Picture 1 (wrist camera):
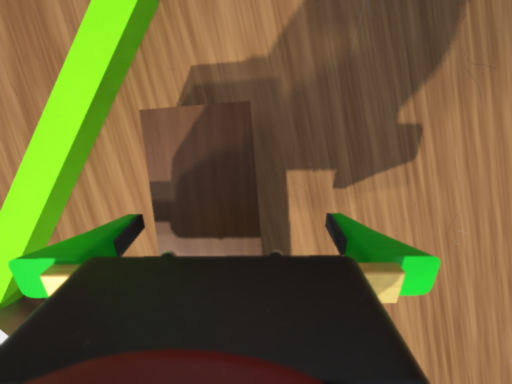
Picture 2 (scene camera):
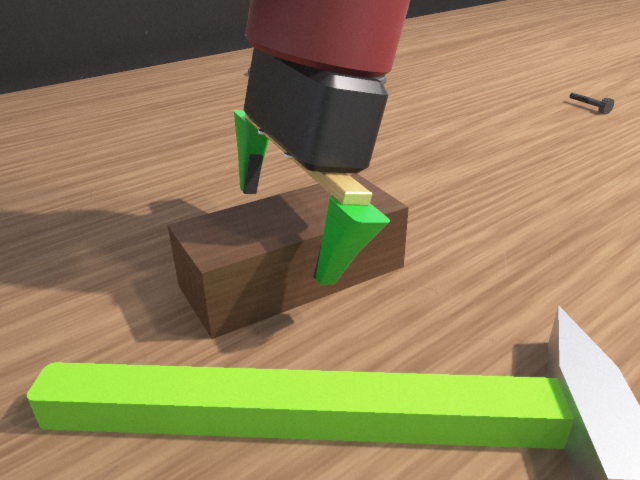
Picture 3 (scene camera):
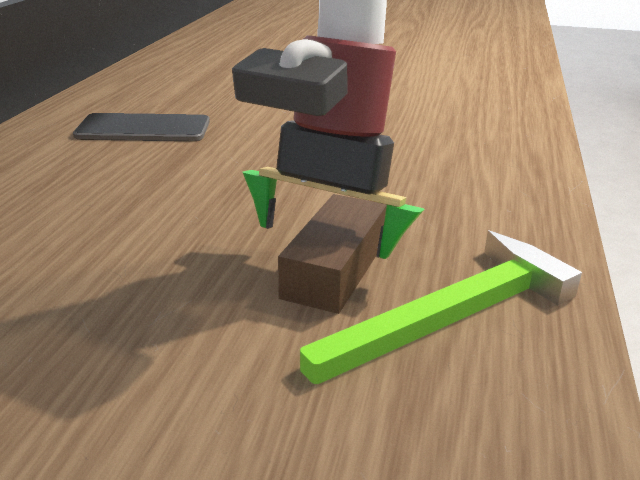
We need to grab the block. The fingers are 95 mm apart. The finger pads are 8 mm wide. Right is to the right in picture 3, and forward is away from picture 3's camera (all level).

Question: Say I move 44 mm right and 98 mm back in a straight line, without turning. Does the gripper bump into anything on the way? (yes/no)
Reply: yes
